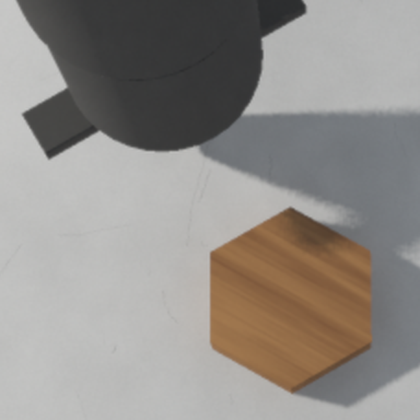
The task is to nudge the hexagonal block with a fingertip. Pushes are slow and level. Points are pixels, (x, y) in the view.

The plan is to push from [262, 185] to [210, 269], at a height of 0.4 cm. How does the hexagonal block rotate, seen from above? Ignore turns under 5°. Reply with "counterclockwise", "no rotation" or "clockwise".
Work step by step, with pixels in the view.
In the view, it goes mostly down.
The center of mass is at [291, 300].
The push's line passes left of the center of mass.
Pushing down, left of the center of mass, turns it counterclockwise.
Answer: counterclockwise
